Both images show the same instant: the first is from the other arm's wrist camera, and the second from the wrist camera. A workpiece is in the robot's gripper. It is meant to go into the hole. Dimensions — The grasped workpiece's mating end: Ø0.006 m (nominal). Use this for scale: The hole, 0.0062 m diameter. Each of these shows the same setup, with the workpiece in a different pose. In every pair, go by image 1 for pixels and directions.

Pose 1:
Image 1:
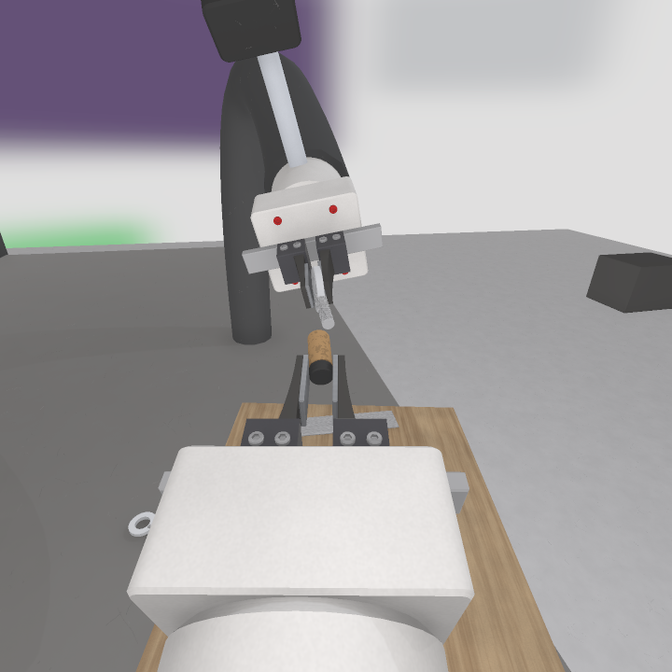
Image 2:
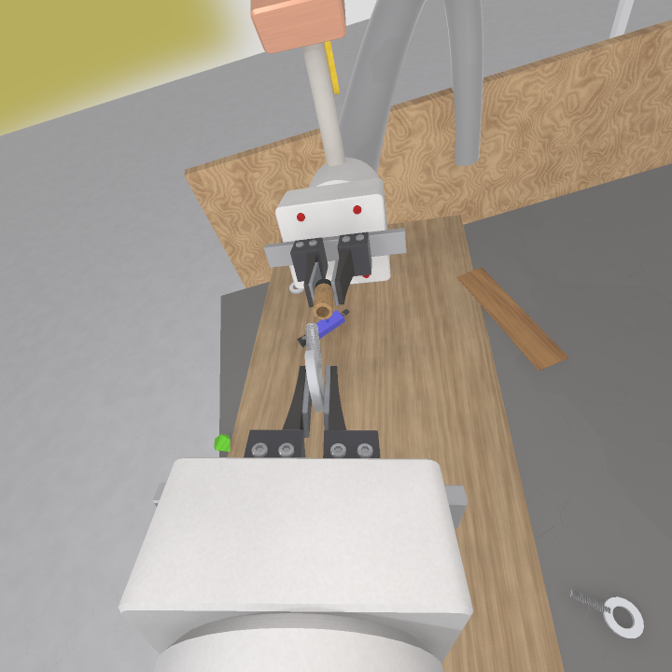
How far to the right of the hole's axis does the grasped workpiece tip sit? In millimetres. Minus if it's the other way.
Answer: 5

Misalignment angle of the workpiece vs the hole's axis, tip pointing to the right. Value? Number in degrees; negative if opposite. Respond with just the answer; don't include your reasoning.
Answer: 5.9

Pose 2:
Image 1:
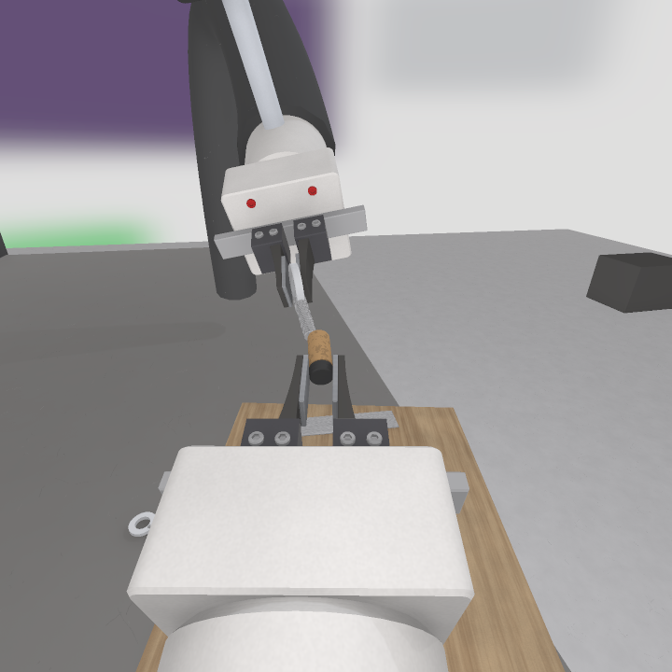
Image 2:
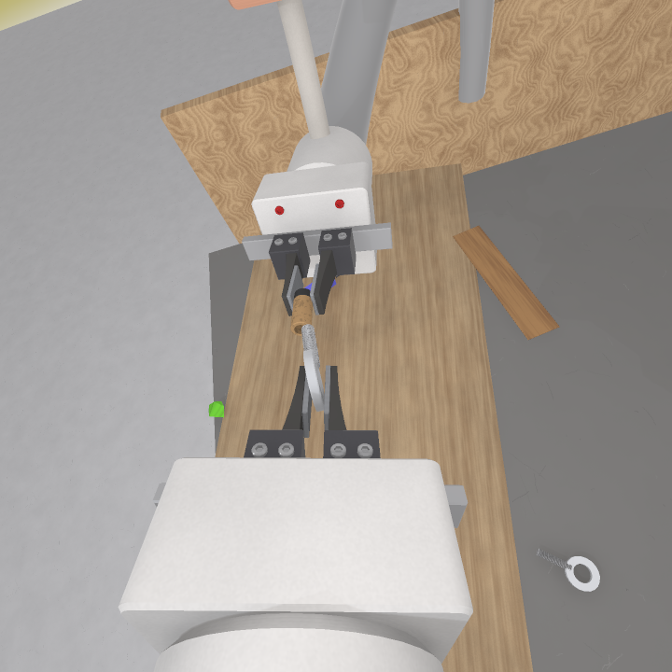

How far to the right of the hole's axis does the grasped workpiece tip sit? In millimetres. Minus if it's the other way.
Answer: -3

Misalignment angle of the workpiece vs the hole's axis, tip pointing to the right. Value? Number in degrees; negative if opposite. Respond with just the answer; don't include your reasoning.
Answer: 9.7

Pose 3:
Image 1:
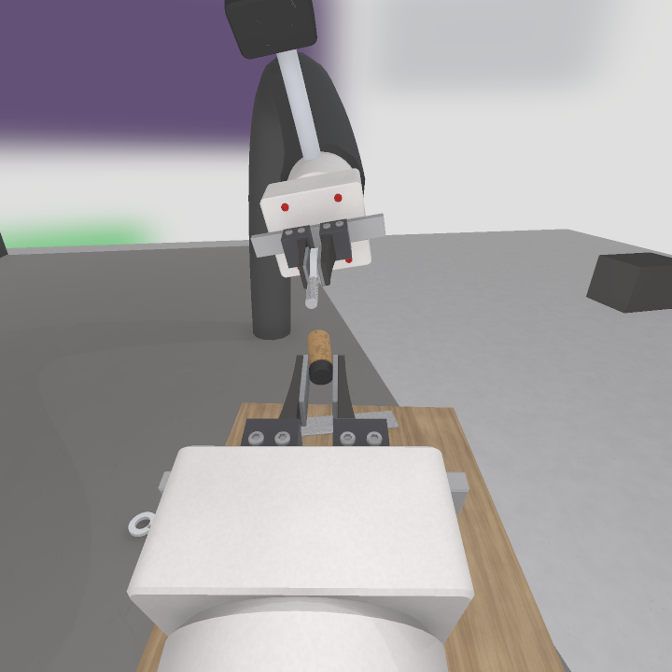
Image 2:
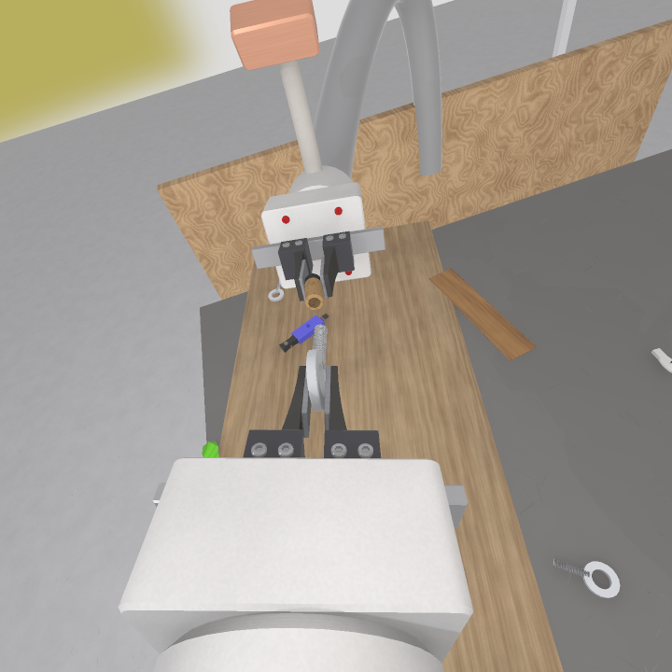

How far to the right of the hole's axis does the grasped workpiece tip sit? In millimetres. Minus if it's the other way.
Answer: -2

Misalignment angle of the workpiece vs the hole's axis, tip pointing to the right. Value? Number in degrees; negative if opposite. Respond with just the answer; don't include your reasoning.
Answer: -5.1
